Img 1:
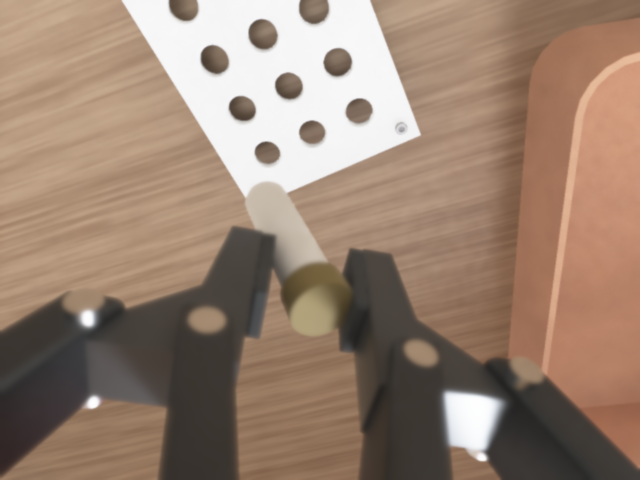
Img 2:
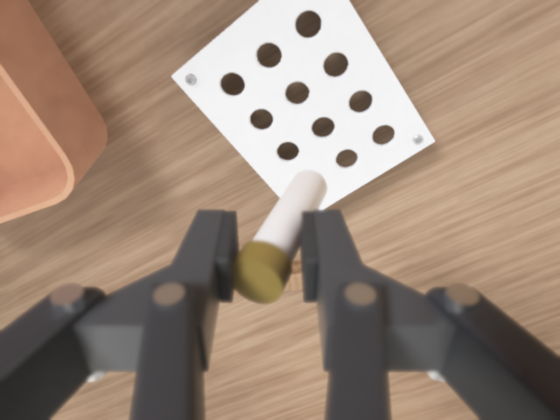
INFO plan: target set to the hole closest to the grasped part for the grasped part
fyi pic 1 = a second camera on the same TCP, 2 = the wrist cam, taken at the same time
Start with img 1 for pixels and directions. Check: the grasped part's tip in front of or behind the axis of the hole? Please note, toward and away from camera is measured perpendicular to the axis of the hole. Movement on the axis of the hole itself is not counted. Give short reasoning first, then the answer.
Img 1: tip at [265, 198], hole at [288, 87]
Img 2: tip at [310, 184], hole at [297, 94]
Let g be the gap along the axis, d the offset away from img 1's camera, and s the offset to the right in img 1
s ≈ -0.9 mm
In img 1 it looks 23.7 mm out along the axis: 0.28 g + 0.96 d + 0.01 s = 23.7
In img 2 it looks 22.2 mm out along the axis: 0.32 g - 0.94 d - 0.11 s = 22.2
Solving: g = 76.3 mm, d = 2.5 mm
Answer: behind
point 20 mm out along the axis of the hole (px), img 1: [285, 105]
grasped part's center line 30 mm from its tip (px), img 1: [309, 283]
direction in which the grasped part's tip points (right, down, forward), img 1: [-0.34, -0.55, 0.76]
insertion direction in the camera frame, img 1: [0.00, -0.54, 0.84]
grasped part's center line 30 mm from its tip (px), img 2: [268, 258]
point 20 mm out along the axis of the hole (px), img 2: [299, 112]
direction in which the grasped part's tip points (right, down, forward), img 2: [0.34, -0.54, 0.77]
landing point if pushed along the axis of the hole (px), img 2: [300, 87]
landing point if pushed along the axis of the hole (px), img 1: [284, 94]
